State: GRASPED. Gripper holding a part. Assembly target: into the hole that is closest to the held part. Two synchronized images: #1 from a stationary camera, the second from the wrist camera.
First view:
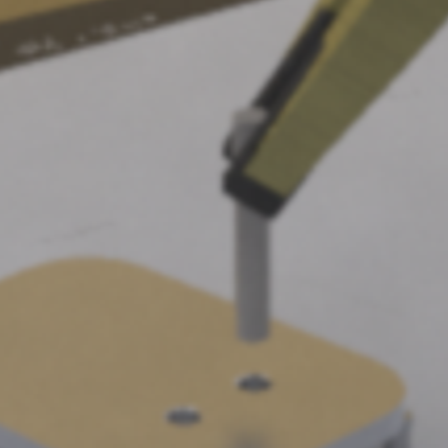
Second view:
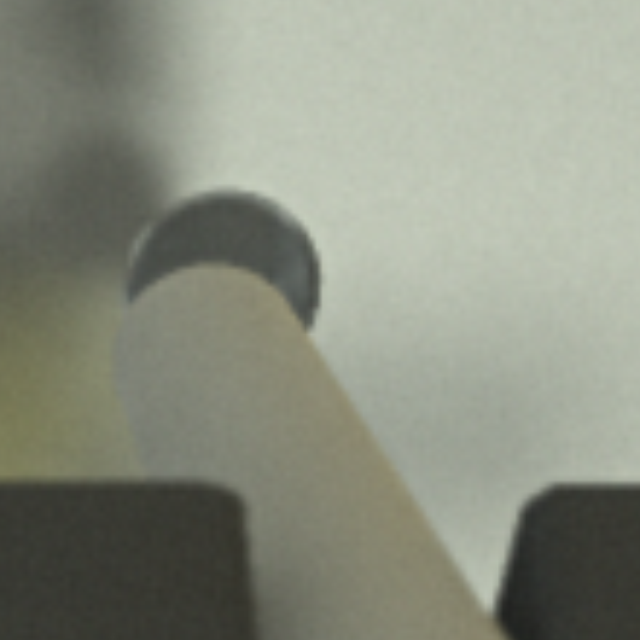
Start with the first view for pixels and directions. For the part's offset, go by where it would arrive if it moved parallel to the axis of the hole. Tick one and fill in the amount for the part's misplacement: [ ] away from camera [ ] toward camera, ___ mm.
Toward camera, 3 mm
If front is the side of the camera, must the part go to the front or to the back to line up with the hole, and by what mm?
To the back, 3 mm.
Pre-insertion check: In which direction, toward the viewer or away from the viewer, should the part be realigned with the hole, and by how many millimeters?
Away from the viewer, 3 mm
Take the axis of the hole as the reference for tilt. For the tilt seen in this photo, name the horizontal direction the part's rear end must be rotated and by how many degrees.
Right, 2°
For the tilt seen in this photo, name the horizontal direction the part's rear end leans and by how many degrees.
Left, 2°
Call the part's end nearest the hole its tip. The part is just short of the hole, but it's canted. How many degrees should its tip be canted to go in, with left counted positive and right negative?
+2°
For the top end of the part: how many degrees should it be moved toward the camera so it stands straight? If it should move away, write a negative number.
-4°
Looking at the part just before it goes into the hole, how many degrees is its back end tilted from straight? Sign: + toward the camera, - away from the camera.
+4°
